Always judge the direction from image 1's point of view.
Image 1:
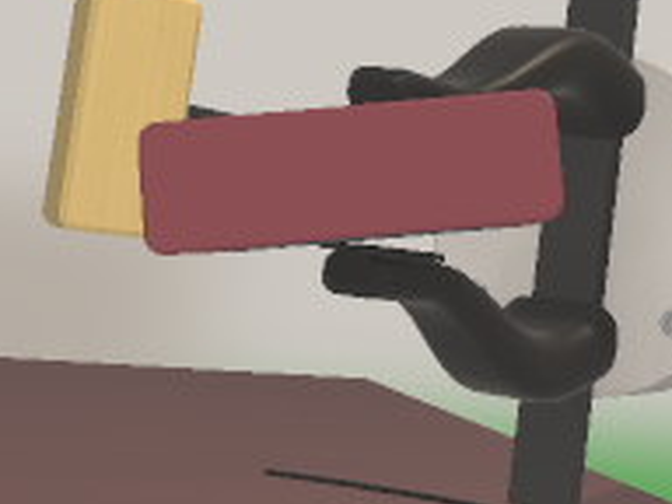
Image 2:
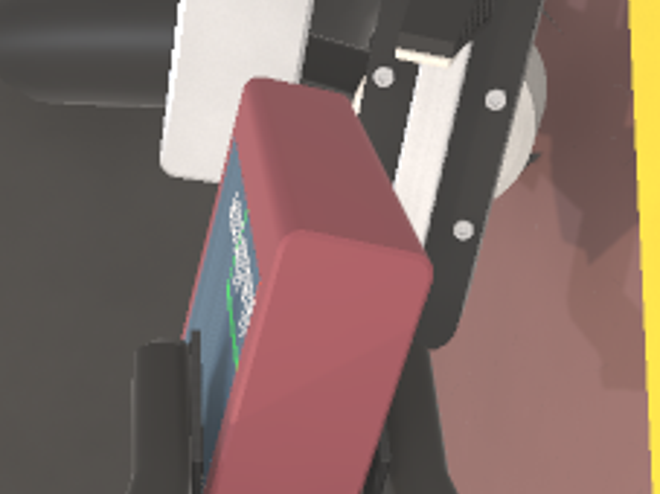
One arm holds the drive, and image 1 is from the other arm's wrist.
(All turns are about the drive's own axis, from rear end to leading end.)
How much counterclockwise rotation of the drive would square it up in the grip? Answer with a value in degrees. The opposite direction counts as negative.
-12.2
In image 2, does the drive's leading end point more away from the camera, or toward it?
Away
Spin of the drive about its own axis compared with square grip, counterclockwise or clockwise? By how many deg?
12.2 degrees counterclockwise
